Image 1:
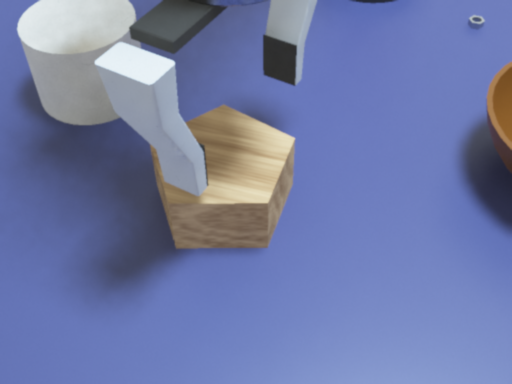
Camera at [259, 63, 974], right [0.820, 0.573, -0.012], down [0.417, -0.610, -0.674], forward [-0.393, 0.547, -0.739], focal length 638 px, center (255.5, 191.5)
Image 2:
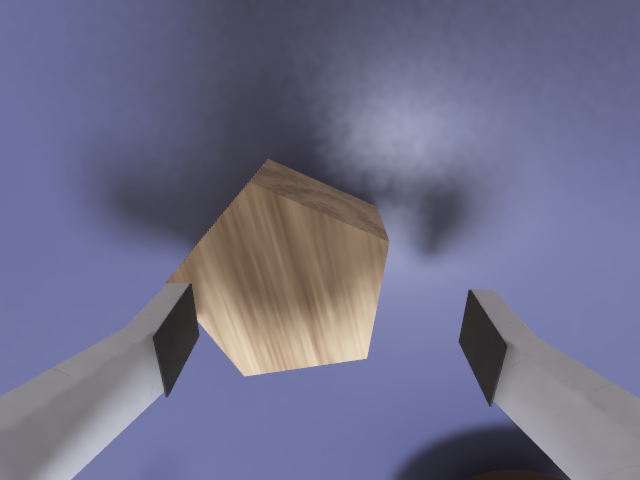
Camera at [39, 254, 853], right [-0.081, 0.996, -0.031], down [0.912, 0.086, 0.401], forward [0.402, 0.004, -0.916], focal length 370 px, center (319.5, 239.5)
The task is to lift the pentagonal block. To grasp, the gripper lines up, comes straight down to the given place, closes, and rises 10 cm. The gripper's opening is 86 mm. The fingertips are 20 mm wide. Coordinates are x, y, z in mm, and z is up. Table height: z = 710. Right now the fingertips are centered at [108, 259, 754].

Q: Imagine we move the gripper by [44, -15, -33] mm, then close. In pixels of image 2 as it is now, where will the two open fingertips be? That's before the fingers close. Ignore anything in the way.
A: [192, 347] and [383, 352]

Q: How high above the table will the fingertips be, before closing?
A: 11 mm

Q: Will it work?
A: No

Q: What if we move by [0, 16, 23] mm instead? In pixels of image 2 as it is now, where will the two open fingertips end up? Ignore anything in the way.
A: [227, 365] and [553, 373]

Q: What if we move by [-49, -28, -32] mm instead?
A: [138, 135] and [385, 137]
